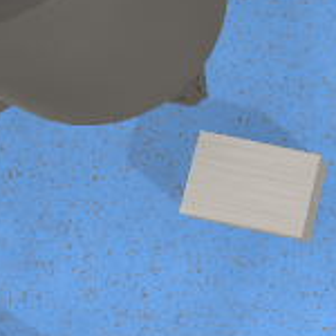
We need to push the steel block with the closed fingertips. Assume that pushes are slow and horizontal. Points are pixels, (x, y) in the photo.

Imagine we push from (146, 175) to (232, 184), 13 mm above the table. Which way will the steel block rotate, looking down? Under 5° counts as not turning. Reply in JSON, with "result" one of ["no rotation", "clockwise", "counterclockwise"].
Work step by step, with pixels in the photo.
In the photo, it goes mostly right.
The center of mass is at (256, 188).
The push's line passes through the center of mass.
Pushing right, through the center of mass, slides it with almost no turn.
Answer: {"result": "no rotation"}
